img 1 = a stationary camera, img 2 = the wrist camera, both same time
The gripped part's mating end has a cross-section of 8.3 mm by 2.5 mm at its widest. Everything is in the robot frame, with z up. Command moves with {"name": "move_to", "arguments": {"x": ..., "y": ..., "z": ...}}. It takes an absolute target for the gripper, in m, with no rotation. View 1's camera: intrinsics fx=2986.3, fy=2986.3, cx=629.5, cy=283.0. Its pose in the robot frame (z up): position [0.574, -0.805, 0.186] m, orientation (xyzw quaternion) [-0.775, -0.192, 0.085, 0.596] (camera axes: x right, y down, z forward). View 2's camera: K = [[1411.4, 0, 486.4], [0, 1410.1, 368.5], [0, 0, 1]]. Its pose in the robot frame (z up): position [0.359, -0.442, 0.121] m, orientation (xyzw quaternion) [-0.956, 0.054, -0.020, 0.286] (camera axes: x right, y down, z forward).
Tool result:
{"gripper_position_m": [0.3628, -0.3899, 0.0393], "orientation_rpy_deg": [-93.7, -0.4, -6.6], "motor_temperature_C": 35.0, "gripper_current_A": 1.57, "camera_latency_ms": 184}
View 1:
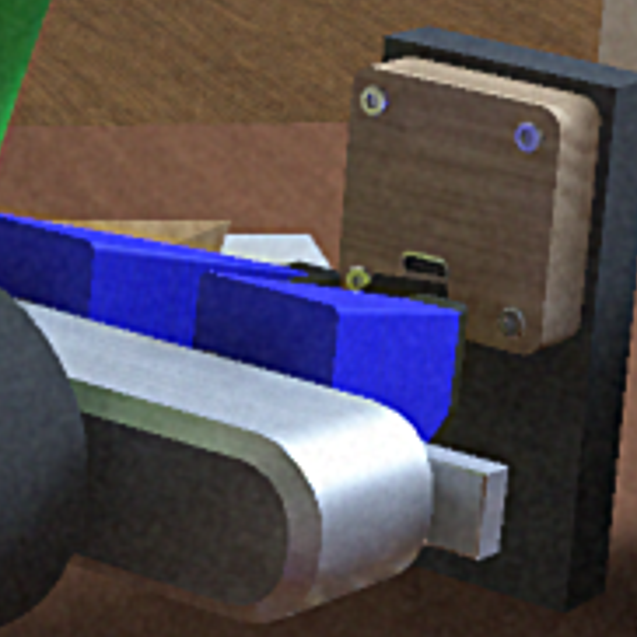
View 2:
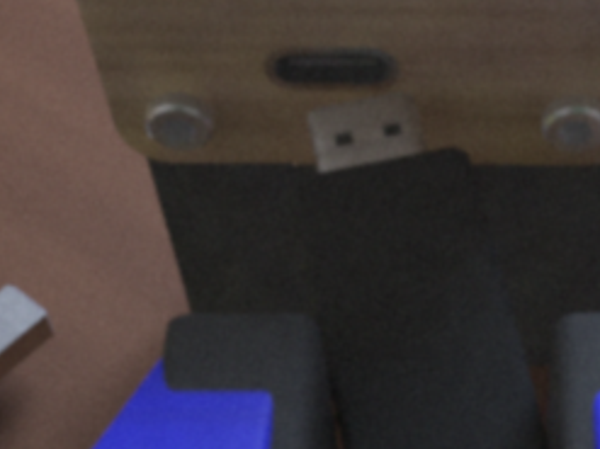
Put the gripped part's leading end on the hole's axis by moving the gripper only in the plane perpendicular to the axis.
{"name": "move_to", "arguments": {"x": 0.3606, "y": -0.3896, "z": 0.0404}}
